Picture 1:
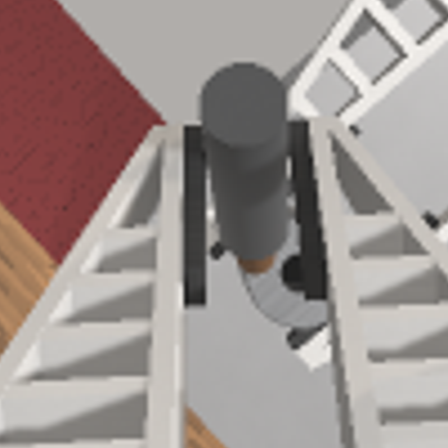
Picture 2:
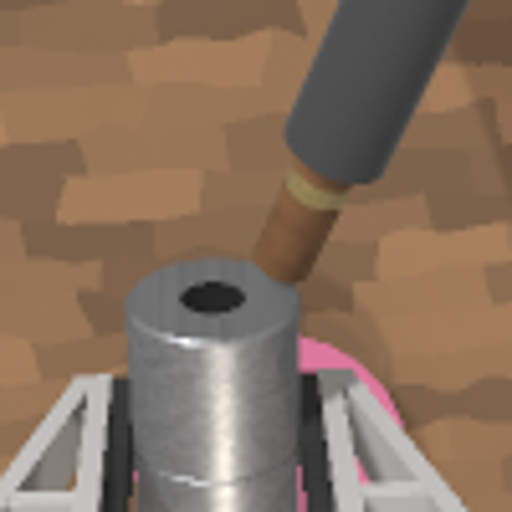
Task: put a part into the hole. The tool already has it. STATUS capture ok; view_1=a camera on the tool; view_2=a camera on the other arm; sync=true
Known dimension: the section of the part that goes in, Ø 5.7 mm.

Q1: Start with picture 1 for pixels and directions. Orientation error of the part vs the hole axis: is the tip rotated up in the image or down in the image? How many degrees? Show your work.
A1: Tip at (255, 255)
50 mm back along its center line: (245, 124)
If it were straight, that would be at (281, 300)
The difference has a component of 173.6 px up in the image
At about 9.1 px/mm, that's 173.6 / 9.1 = 19.1 mm
Its rear end leans asin(19.1 / 50) = 22° that way, so its tip points down in the image
Answer: 22 degrees down
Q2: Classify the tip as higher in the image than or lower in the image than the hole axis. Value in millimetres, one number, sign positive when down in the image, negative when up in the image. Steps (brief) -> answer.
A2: Tip at (255, 255), hole at (301, 273)
Gap along the axis ≈ 1.7 mm
Pushed straight in, it lands at (255, 254)
Its miss has a component of 18.7 px up in the image
Scale that way ≈ 7.0 px/mm
Offset = 18.7 / 7.0 = 2.7 mm
Answer: -2.7
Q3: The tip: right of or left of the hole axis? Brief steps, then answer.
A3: Tip at (255, 255), hole at (301, 273)
Gap along the axis ≈ 1.7 mm
Pushed straight in, it lands at (255, 254)
Its miss has a component of 46.5 px left
Scale that way ≈ 7.0 px/mm
Offset = 46.5 / 7.0 = 6.6 mm
Answer: left
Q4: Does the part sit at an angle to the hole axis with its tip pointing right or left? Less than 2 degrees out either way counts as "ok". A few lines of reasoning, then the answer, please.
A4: Tip at (255, 255)
50 mm back along its center line: (245, 124)
If it were straight, that would be at (281, 300)
The difference has a component of 34.0 px left
At about 9.09 px/mm, that's 34.0 / 9.09 = 3.7 mm
Its rear end leans asin(3.7 / 50) = 4° that way, so its tip points right
Answer: right
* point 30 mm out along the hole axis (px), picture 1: (322, 299)
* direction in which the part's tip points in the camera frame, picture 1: [0.01, 0.36, 0.93]
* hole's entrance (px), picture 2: (212, 298)
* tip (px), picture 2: (280, 263)
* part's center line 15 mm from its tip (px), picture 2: (339, 137)
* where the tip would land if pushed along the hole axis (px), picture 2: (280, 279)
